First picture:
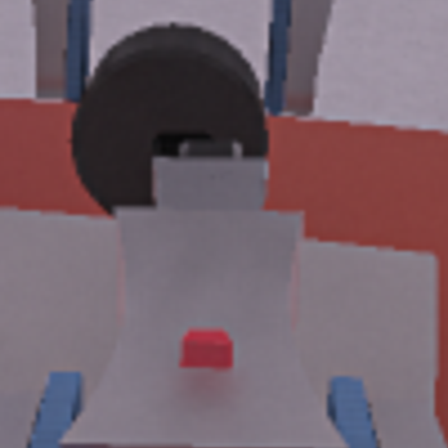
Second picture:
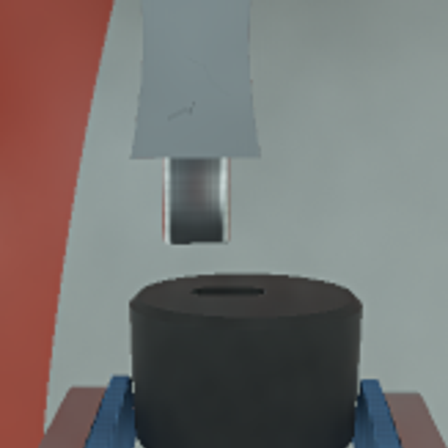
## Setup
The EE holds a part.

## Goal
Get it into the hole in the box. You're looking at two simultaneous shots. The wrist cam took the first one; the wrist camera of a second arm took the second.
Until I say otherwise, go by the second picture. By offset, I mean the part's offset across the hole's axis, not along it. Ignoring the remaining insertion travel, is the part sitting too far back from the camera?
No.

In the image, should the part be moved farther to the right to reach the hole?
Yes

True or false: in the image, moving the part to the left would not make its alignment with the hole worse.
False
